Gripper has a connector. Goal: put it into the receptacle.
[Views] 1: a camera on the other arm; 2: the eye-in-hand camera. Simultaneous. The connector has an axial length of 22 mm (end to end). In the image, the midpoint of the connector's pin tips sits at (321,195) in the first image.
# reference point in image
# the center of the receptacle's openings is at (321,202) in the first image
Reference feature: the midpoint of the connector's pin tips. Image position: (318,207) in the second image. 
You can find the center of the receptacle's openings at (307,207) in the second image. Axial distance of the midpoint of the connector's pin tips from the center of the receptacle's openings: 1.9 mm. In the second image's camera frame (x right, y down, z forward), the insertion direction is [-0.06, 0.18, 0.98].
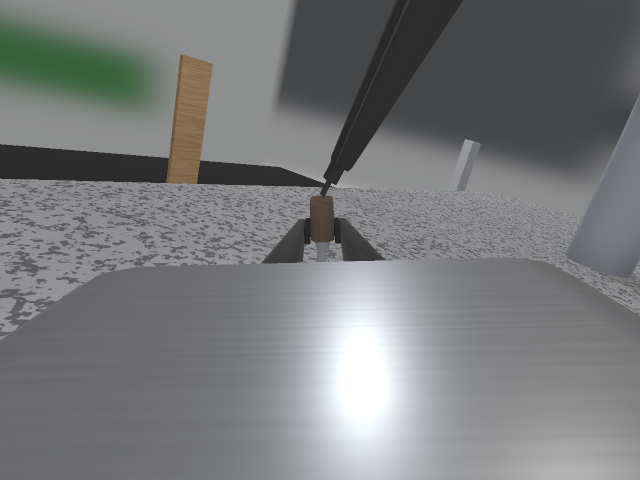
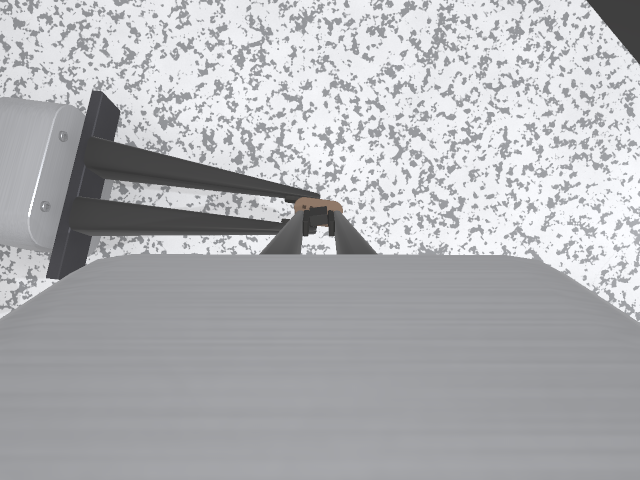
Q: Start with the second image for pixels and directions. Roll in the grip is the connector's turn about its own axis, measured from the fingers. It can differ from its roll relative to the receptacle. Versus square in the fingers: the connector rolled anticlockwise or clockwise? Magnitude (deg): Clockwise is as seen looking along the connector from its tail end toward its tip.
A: Anticlockwise, 7.4°

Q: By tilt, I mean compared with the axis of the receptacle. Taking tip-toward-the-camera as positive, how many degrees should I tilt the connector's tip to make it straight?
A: 29.1 degrees

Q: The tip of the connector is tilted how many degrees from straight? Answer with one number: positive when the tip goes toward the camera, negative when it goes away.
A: -29.1°

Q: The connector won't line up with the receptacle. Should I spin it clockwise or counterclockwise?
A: Spin it 14.6° clockwise.

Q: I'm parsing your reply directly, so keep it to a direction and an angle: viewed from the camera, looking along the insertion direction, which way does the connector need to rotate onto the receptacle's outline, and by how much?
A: clockwise 14.6°
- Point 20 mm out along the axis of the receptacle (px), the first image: (320,154)
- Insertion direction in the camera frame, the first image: [0.03, 0.96, 0.28]
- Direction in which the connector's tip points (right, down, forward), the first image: [-0.46, 0.85, 0.24]
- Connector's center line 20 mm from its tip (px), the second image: (318,218)
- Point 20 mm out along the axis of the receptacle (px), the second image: (308,195)
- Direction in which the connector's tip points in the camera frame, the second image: [0.00, -0.32, 0.95]
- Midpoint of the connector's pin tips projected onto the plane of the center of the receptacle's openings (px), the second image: (318,208)
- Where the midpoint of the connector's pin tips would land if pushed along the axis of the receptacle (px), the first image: (321,199)
